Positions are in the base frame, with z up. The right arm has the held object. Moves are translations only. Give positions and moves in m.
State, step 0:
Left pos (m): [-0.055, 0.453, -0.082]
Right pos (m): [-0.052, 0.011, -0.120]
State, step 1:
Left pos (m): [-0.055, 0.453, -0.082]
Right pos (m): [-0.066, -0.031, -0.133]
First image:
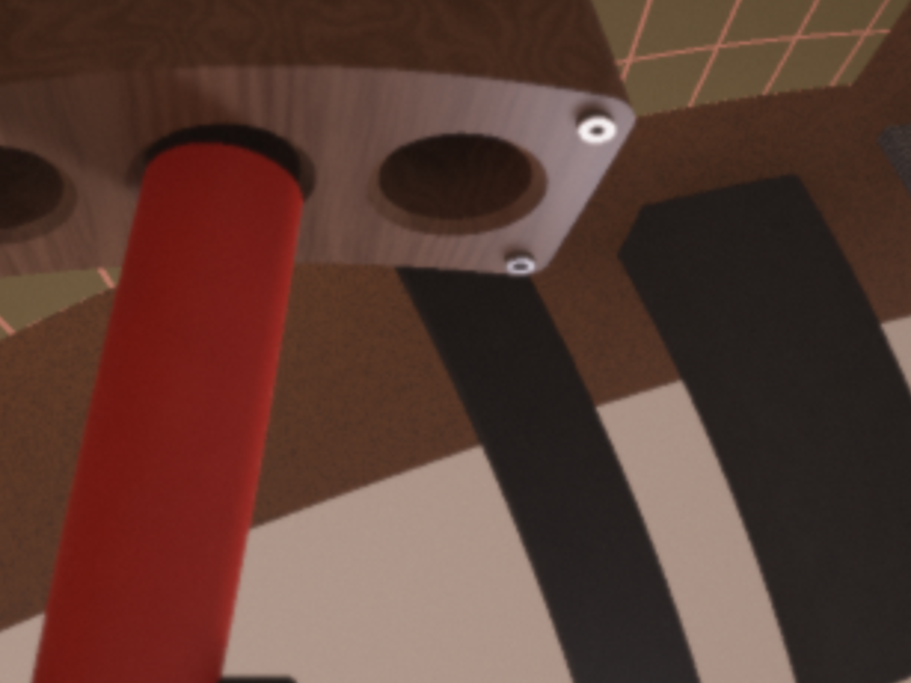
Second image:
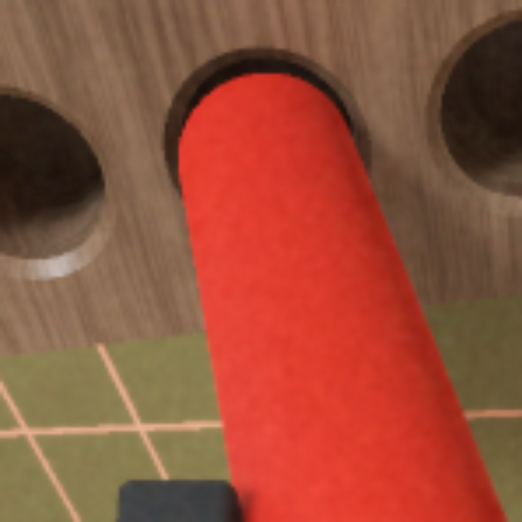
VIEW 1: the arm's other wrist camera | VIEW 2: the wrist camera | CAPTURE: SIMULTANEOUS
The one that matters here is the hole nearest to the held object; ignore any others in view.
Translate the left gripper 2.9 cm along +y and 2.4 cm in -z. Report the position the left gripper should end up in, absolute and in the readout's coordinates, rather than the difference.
[-0.055, 0.482, -0.106]

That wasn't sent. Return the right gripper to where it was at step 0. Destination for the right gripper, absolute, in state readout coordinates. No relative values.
[-0.052, 0.011, -0.120]
